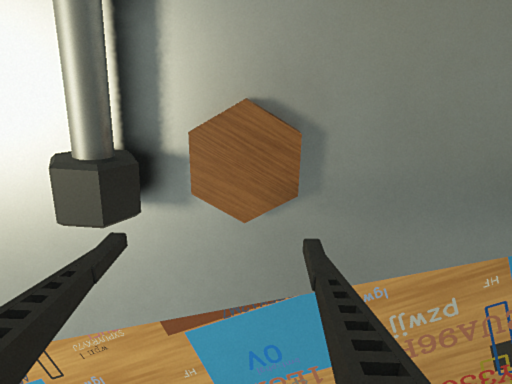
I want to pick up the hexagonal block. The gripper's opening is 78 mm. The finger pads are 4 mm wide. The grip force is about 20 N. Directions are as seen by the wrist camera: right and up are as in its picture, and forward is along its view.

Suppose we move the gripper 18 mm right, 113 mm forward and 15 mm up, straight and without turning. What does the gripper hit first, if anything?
The table

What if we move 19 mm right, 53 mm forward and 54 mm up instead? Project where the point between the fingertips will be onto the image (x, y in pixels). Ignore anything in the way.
(256, 140)

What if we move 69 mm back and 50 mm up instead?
(176, 73)

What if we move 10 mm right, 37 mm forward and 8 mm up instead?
(240, 217)

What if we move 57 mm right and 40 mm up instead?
(342, 152)
